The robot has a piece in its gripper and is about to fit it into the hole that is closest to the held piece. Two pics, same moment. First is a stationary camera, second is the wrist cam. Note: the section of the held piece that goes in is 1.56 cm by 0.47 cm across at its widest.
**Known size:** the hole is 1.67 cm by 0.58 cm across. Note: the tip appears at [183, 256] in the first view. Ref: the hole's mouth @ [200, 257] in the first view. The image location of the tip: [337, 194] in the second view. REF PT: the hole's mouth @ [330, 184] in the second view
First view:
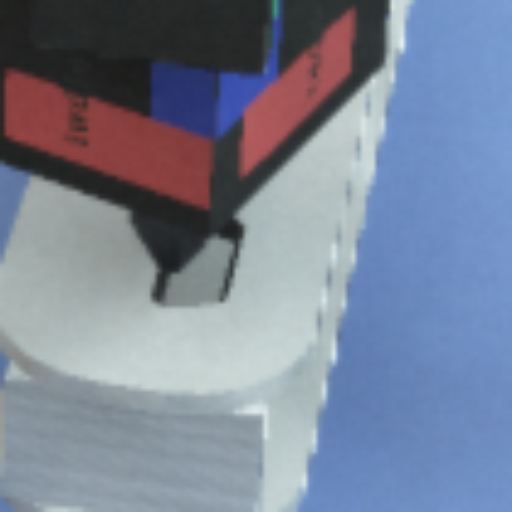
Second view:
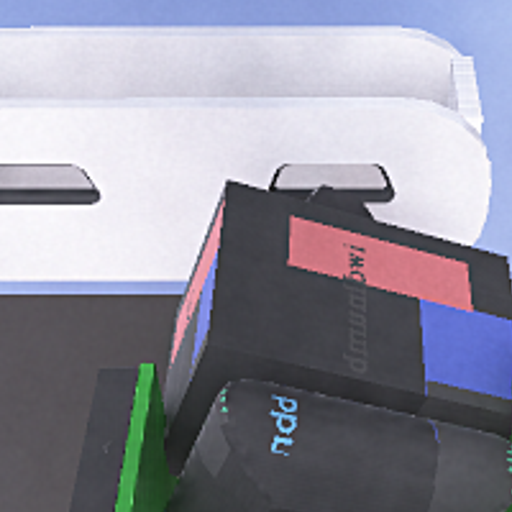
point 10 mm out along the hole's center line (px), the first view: [204, 175]
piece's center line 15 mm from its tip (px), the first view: [188, 131]
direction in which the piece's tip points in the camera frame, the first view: [0.01, 0.90, 0.43]
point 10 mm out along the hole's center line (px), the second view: [330, 232]
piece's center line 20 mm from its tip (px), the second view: [337, 298]
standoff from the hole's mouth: 0.6 mm
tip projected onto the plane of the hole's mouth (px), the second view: [337, 192]
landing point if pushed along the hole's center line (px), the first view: [183, 260]

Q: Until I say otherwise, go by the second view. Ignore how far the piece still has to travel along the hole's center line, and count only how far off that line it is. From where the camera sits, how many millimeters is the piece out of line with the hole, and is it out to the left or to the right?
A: 1.0 mm, to the right

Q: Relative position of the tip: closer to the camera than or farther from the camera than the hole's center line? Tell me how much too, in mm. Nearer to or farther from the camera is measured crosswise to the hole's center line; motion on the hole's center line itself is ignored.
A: 1.5 mm farther

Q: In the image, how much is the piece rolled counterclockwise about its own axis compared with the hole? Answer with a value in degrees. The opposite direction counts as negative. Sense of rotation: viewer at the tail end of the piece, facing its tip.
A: -20

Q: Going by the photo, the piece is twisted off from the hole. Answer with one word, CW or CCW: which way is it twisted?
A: CW

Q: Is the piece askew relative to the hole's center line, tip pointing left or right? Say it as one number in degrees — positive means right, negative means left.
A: 0

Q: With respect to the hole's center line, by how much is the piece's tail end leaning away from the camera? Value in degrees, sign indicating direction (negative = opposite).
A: 1

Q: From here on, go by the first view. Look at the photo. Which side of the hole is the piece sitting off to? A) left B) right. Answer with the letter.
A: A

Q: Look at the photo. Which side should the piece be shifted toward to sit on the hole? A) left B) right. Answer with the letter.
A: B
